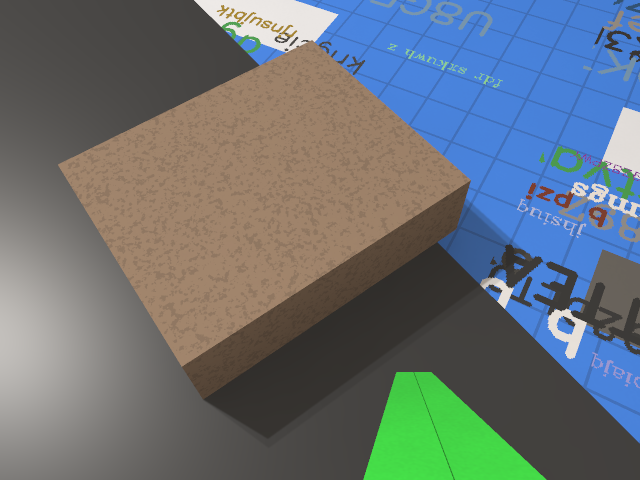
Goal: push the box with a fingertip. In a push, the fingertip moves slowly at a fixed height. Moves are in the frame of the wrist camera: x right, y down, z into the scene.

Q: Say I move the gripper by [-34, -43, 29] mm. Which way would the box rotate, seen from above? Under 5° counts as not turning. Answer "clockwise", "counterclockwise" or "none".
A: none
